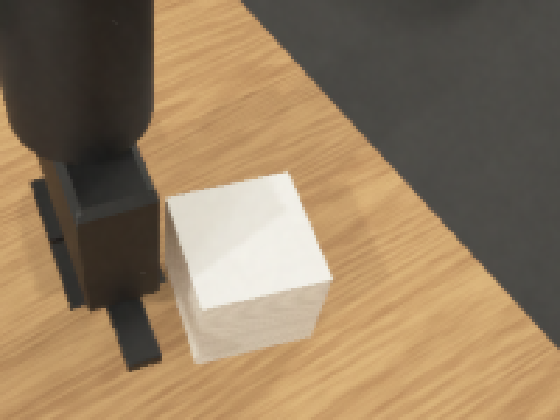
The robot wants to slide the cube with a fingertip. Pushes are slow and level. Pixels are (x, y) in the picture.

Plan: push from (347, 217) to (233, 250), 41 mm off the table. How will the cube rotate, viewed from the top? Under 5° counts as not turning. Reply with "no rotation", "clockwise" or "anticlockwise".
no rotation

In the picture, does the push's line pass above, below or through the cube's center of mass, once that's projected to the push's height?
Through it

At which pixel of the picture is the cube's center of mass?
(241, 270)

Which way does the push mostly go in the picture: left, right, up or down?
left
